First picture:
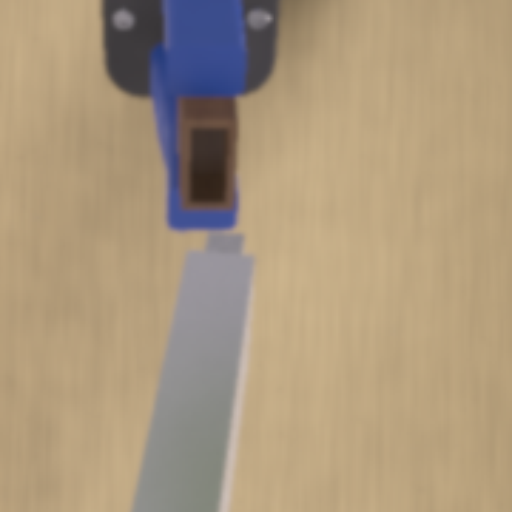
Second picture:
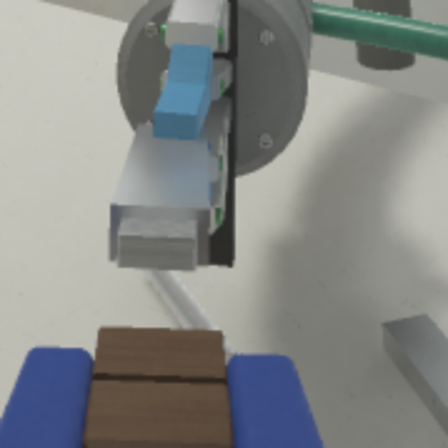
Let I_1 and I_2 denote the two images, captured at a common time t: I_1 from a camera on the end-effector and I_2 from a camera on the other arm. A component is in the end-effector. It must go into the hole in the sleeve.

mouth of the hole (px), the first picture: (208, 166)
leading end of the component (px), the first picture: (225, 269)
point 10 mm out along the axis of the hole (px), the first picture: (211, 199)
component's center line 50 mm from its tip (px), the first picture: (186, 495)
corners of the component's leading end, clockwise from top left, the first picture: (209, 231), (244, 234), (240, 305), (207, 302)
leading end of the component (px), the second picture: (156, 253)
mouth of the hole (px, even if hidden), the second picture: (160, 362)
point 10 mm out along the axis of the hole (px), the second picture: (160, 322)
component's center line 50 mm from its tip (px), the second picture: (167, 177)
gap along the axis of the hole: 28 mm
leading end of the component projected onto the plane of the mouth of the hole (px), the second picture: (153, 351)
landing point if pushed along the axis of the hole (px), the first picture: (217, 171)
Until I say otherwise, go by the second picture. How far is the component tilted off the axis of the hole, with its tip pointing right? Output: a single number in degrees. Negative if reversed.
-2
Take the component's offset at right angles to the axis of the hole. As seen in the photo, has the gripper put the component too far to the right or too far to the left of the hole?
It has put it too far to the left.
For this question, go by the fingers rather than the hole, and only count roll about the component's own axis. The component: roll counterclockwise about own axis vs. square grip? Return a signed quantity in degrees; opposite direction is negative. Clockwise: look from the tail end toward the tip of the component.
0
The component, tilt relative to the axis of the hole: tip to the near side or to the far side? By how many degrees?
near side, 9°
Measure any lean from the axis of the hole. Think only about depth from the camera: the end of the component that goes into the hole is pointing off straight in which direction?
Toward the camera
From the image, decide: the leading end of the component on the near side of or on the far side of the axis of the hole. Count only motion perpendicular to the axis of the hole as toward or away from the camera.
near side
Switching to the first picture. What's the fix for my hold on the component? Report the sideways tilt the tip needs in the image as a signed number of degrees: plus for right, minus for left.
-8°
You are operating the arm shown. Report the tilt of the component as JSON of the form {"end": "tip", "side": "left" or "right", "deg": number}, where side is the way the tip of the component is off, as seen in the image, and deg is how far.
{"end": "tip", "side": "right", "deg": 8}
